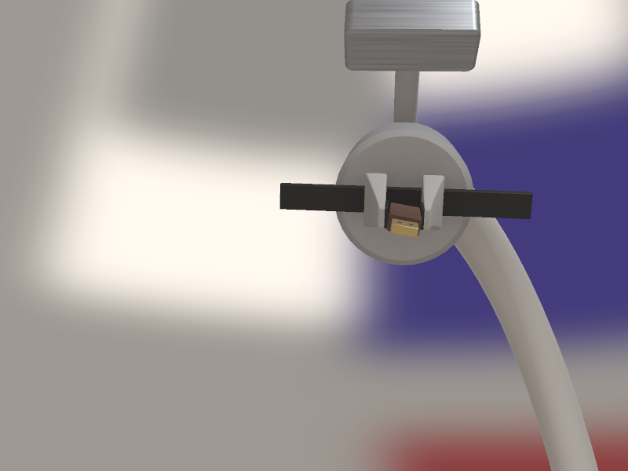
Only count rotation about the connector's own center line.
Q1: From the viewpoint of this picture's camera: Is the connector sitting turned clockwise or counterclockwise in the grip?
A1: Clockwise

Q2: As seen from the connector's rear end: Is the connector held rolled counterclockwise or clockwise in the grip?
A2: Counterclockwise

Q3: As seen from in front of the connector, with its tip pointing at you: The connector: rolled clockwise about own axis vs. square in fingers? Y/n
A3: Yes

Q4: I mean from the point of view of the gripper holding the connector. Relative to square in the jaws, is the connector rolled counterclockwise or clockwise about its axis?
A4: Counterclockwise
